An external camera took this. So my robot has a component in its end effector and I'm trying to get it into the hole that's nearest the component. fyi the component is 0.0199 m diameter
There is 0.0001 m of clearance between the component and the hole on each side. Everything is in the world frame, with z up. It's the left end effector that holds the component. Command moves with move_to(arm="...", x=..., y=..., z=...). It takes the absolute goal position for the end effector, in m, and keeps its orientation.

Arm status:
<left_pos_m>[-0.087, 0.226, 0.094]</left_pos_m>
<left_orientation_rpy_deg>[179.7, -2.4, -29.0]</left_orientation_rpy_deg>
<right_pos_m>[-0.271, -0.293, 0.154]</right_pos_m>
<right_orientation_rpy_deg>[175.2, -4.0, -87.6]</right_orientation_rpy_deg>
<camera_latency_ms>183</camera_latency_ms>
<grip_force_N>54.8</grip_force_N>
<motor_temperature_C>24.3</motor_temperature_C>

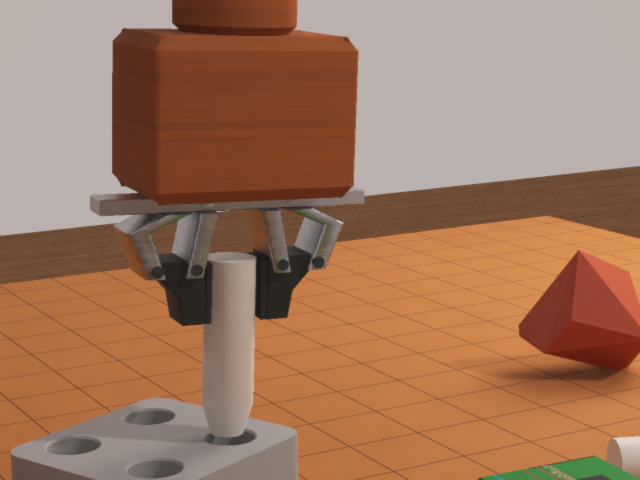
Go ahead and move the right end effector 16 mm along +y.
move_to(arm="right", x=-0.271, y=-0.277, z=0.154)
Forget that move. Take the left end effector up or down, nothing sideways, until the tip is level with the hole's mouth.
move_to(arm="left", x=-0.087, y=0.226, z=0.092)
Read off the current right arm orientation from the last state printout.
[175.2, -4.0, -87.6]
